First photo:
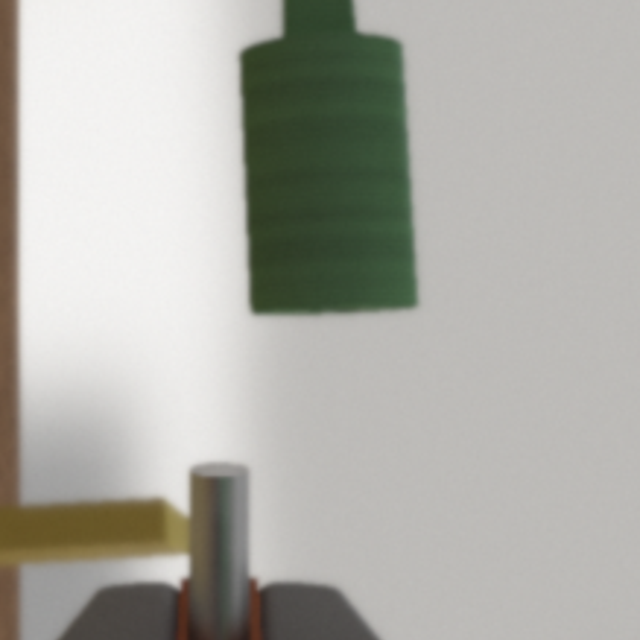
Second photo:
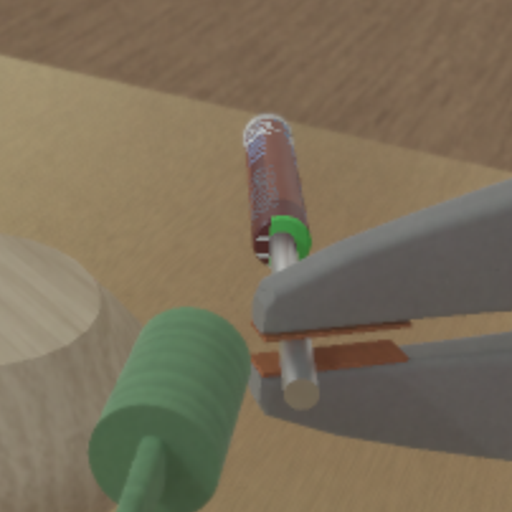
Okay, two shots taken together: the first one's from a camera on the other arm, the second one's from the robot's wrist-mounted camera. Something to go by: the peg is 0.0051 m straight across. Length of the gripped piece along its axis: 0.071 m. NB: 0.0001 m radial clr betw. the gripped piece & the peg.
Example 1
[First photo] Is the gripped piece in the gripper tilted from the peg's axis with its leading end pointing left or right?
right
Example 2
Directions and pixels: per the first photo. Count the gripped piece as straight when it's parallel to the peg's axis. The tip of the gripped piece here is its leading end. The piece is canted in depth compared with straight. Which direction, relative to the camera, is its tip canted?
Toward the camera
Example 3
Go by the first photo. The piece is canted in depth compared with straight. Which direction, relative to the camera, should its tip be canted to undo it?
Away from the camera
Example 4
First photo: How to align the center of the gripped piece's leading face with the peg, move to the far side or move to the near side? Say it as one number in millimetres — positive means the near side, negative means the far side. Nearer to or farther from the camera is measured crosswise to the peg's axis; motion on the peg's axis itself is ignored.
+16
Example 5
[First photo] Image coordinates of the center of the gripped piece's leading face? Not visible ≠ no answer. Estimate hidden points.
[333, 311]
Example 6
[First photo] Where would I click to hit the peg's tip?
[219, 469]
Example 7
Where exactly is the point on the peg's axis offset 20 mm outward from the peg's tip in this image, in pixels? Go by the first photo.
[219, 226]
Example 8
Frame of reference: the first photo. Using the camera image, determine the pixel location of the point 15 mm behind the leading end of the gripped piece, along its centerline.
[325, 152]
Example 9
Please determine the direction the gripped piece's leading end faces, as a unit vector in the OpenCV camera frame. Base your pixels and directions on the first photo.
[0.04, 0.99, -0.15]
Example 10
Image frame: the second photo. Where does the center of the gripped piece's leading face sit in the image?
[193, 358]
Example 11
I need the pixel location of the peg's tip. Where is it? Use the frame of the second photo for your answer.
[301, 394]
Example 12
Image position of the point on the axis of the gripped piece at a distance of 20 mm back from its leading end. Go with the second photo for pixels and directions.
[161, 440]
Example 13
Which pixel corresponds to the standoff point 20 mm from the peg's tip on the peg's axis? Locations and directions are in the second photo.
[311, 472]
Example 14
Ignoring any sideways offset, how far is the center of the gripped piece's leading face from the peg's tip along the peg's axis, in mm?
11 mm
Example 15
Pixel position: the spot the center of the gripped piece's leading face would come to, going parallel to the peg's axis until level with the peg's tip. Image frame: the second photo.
[194, 322]
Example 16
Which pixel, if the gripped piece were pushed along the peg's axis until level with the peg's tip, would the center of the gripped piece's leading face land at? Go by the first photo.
[333, 428]
